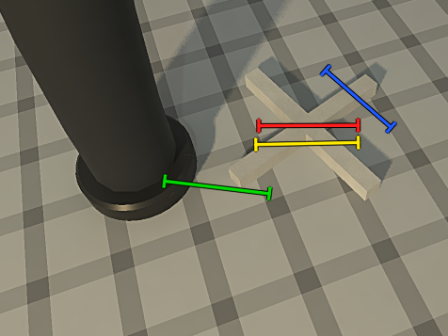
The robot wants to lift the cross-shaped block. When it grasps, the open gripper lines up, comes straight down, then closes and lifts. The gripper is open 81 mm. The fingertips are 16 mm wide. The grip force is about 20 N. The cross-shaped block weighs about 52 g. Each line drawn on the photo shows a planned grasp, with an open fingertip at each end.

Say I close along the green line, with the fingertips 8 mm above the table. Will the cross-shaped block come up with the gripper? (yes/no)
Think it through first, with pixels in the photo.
Open fingertips: [164, 181] and [269, 193]
Way in: clear.
The fingers overlap it by 7 mm from their tips.
They only catch its edge, so the first finger pushes it aside.
Answer: no
